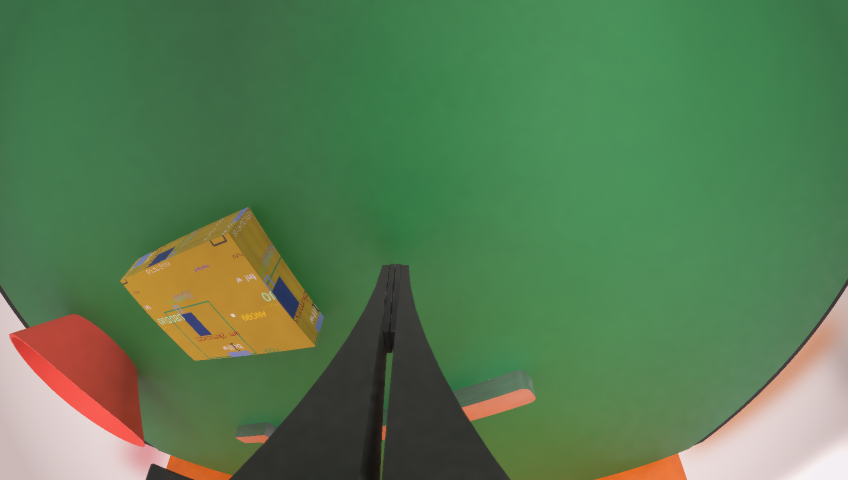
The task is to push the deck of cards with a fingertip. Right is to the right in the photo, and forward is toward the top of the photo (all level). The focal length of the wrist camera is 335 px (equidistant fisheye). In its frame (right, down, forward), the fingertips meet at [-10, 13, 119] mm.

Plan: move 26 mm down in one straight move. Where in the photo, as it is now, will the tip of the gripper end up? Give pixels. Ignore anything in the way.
[400, 234]

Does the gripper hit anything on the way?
Yes.
